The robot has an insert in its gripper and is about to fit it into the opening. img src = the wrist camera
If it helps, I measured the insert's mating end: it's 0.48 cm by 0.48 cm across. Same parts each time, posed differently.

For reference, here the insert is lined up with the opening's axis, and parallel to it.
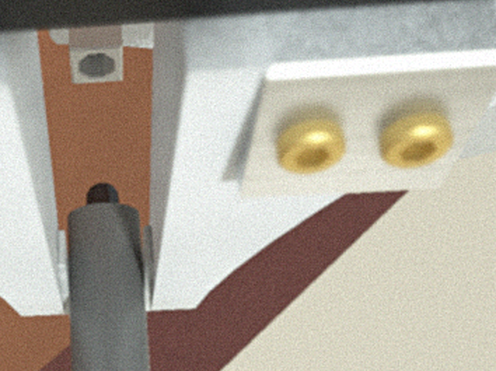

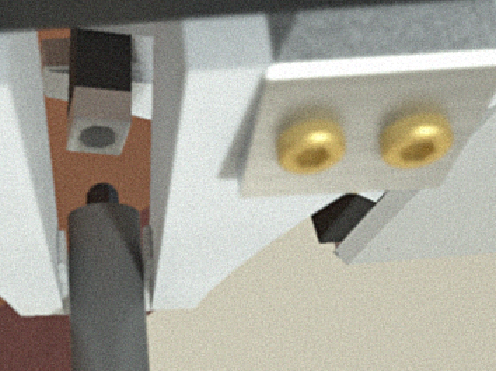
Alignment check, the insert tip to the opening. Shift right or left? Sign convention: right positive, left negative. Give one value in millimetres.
-0.7
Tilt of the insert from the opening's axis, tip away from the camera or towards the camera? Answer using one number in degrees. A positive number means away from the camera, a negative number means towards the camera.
1
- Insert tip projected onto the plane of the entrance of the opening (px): (102, 153)

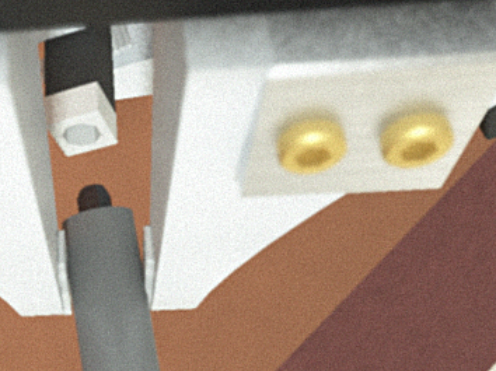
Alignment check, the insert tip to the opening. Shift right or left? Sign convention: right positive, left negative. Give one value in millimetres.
-1.3
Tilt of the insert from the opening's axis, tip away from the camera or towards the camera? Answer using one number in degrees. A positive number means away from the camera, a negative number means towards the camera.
-9
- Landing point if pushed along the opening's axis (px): (90, 140)

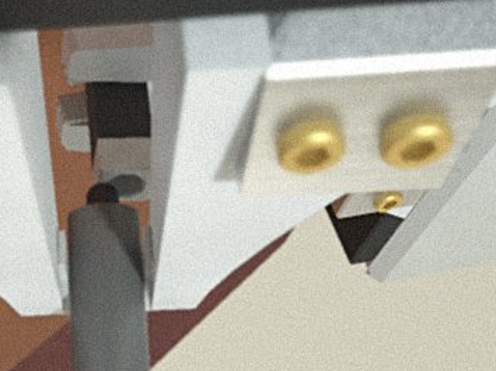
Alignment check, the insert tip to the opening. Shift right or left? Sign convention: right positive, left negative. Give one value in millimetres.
3.6
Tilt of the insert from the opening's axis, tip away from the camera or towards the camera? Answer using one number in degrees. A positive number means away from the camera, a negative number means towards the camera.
-2
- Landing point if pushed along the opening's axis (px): (101, 187)
